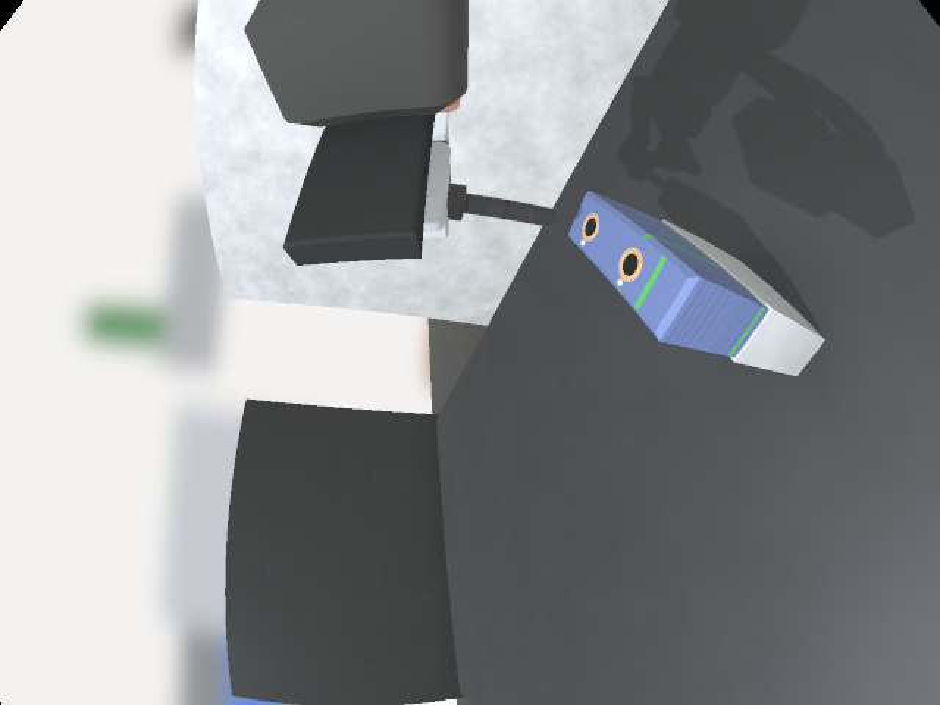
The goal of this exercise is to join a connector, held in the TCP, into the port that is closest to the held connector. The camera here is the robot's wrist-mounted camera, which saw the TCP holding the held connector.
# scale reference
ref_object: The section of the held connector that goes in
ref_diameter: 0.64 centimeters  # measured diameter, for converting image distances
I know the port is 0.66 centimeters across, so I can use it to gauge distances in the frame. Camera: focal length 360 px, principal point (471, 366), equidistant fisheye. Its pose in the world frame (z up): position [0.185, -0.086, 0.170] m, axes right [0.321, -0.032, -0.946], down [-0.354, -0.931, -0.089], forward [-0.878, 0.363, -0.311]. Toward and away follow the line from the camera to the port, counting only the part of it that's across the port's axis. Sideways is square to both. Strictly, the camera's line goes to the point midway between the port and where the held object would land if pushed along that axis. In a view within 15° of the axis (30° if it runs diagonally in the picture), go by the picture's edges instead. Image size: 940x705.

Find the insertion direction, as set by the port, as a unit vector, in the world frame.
[0.00, 0.00, -1.00]

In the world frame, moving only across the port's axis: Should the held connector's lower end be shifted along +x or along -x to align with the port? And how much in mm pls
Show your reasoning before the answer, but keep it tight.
Move down in the image ≈ -0.8 mm, along [-0.77, -0.64, 0.00]
Move farther from the camera ≈ -1.7 mm, along [-0.64, 0.77, 0.00]
x: -0.8 × -0.77 + -1.7 × -0.64 = 1.7 mm
Answer: 1.7 mm +x

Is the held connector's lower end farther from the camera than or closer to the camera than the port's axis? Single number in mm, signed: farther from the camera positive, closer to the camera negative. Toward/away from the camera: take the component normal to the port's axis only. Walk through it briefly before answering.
Tip at (555, 218), port at (590, 227)
Gap along the axis ≈ 12.7 mm
Pushed straight in, it lands at (587, 228)
Its miss has a component of 2.7 px farther from the camera
Scale that way ≈ 1.6 px/mm
Offset = 2.7 / 1.6 = 1.7 mm
Answer: 1.7

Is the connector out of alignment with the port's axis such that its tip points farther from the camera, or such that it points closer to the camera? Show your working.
If it were straight, the connector would be seen about 63° from end-on
It's seen about 68° from end-on
Its tail end leans 68 - 63 = 5° farther from the camera, so its tip points closer to the camera
Answer: Closer

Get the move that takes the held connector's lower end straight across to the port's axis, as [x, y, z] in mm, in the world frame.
[1.7, -0.8, 0.0]

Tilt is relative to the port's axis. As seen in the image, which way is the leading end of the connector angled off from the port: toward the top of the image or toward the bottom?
top

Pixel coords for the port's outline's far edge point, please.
(585, 225)

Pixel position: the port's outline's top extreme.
(593, 218)

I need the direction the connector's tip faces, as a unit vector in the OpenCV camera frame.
[0.98, 0.06, 0.19]

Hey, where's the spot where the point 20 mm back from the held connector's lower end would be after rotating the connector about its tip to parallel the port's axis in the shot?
(497, 202)
